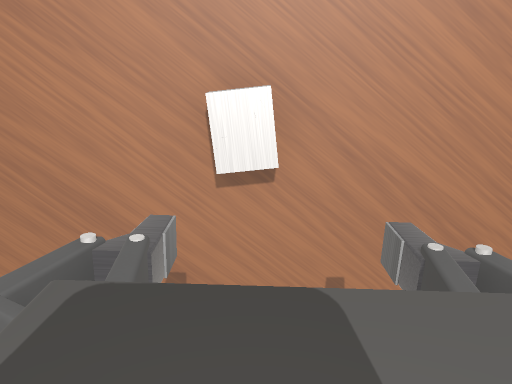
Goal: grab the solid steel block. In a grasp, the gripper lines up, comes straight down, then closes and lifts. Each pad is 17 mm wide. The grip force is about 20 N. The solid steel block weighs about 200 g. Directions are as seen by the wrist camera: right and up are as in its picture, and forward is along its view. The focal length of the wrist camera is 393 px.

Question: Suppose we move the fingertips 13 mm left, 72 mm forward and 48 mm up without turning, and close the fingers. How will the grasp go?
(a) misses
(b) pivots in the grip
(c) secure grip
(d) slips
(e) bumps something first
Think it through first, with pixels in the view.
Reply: Open fingertips: (179, 136) and (319, 141)
Their height above the table: 2 mm
Way in: clear.
The fingers overlap it by 15 mm from their tips.
Width at the pads: 36 mm
Once gripped, the pads press on it about 5° from head-on.
Weight: about 200 g
Center of mass: (243, 129), 6 mm horizontally from the middle of where it's gripped
The pads can hold that.
Answer: c

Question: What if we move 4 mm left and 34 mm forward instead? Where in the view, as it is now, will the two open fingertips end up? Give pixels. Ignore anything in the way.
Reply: (183, 228) and (352, 233)

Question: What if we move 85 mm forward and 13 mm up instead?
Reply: (204, 198) and (337, 202)

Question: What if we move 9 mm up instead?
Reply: (176, 213) and (382, 219)
